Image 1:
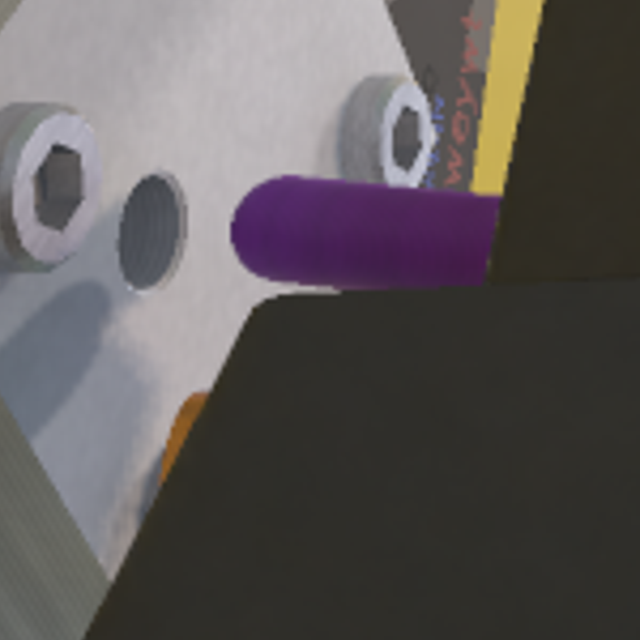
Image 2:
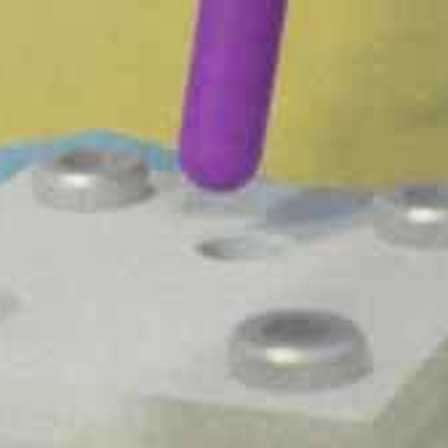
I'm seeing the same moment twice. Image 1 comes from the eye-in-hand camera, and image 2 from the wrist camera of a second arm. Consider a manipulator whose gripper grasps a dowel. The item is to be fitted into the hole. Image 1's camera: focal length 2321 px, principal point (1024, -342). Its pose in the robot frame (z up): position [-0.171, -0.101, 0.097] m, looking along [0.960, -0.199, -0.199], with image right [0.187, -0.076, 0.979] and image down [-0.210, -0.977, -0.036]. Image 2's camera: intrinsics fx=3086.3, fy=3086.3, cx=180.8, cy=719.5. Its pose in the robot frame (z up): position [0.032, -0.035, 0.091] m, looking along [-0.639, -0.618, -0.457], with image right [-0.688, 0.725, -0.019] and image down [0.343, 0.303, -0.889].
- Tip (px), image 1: (245, 224)
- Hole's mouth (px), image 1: (154, 232)
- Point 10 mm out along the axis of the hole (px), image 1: (363, 235)
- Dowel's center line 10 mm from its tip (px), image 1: (426, 243)
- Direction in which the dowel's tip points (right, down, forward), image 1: [-0.91, 0.02, 0.41]
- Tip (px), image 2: (213, 192)
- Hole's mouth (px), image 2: (243, 245)
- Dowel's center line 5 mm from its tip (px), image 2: (228, 97)
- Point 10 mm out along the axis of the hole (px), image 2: (242, 62)
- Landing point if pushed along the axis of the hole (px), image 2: (214, 252)
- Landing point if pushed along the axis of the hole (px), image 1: (178, 223)
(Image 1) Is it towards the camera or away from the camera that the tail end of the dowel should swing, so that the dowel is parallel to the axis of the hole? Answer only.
Away
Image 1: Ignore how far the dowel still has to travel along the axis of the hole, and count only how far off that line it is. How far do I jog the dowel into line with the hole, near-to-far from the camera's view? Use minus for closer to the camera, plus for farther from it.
-2 mm
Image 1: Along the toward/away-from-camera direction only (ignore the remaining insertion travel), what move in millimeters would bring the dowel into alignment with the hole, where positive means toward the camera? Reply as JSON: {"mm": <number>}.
{"mm": 2}
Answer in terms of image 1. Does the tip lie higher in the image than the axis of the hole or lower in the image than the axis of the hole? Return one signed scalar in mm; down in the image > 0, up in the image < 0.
0
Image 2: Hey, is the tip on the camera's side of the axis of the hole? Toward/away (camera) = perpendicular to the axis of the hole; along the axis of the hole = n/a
Yes
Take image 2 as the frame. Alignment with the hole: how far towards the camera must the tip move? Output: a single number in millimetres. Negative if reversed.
-1
